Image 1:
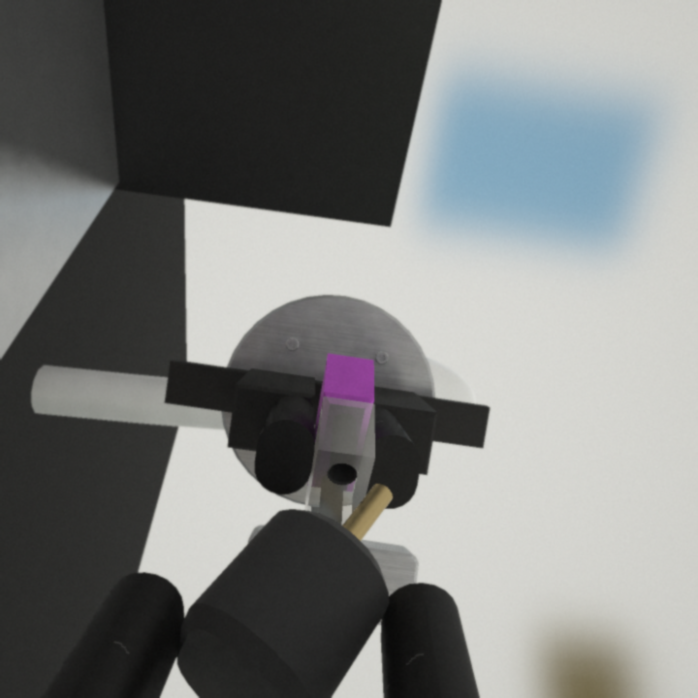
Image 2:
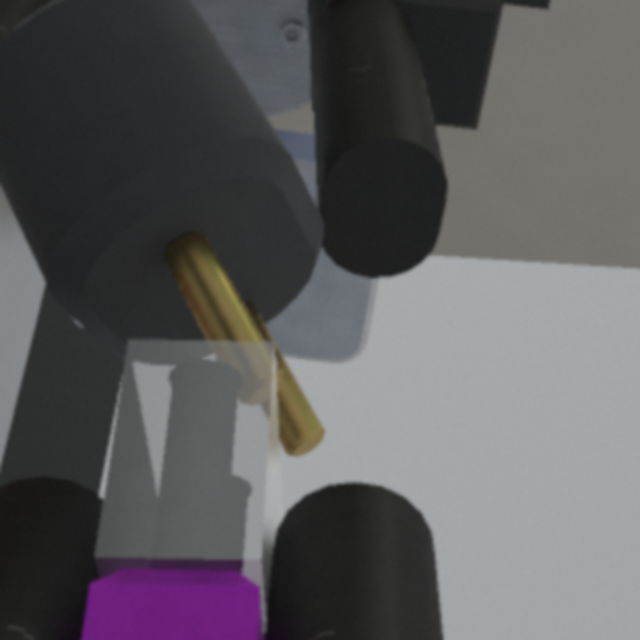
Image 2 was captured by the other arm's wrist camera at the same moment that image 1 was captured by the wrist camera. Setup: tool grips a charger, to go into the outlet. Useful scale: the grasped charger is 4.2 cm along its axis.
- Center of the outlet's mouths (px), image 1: [335, 505]
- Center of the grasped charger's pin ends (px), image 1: [367, 511]
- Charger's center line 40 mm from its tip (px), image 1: [239, 677]
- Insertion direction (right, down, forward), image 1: [0.03, -0.55, 0.84]
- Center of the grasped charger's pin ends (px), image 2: [287, 422]
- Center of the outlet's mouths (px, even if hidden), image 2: [212, 437]
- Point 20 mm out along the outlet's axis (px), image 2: [230, 250]
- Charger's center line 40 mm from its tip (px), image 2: [114, 105]
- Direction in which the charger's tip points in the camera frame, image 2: [0.49, 0.68, -0.54]
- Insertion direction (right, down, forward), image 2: [-0.01, 0.68, -0.73]
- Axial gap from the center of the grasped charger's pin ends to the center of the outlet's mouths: 3.4 mm
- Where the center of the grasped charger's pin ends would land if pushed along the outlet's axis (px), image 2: [286, 457]
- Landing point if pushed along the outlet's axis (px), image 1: [367, 498]
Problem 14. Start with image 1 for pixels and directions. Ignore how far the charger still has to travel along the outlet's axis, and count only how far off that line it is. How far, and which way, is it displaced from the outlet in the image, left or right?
6.8 mm right
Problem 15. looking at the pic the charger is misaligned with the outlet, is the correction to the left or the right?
to the left
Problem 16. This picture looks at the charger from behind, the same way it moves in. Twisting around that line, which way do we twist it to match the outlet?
Counterclockwise.
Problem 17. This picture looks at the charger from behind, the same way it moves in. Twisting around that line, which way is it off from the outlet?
Clockwise.
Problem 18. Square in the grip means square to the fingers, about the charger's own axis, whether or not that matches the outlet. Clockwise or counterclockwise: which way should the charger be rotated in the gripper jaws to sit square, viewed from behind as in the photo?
Counterclockwise
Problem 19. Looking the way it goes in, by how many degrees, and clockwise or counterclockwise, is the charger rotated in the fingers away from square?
It's rotated 21° clockwise away from square.
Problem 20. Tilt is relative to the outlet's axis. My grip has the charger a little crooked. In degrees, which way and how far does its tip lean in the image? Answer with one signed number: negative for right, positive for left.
-31°
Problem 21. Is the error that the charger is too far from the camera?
No
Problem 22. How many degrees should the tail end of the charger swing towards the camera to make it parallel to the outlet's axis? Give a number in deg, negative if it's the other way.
4
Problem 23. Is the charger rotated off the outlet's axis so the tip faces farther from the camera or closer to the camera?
Closer
